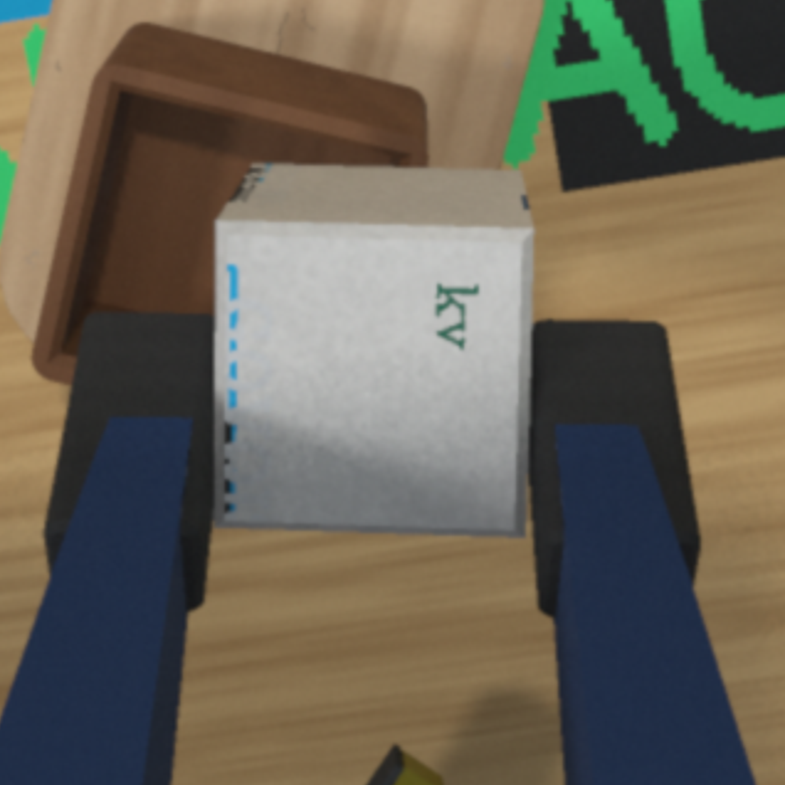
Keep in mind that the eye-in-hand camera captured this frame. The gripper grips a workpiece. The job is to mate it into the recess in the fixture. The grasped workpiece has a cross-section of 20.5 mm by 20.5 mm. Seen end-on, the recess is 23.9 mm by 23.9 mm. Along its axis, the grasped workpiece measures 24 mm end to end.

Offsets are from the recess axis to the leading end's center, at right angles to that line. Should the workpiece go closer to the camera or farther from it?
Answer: Farther
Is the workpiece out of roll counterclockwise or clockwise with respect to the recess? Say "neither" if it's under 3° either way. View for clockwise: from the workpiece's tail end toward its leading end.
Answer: Counterclockwise
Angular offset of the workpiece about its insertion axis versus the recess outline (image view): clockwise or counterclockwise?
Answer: counterclockwise
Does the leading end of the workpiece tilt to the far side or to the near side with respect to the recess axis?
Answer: Far side
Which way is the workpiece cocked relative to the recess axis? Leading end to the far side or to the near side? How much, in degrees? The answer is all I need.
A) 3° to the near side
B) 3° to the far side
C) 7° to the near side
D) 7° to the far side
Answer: D
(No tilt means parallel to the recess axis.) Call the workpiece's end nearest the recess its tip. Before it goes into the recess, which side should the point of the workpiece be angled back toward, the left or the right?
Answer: It should be angled back toward the left.
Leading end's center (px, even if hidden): (384, 296)
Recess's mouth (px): (227, 260)
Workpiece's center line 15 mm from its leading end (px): (376, 348)
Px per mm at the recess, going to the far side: 11.3
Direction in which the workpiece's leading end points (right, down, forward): [0.05, -0.09, 1.00]
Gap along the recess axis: 11.0 mm
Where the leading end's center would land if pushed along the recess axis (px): (386, 249)
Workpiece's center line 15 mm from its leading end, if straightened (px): (381, 373)
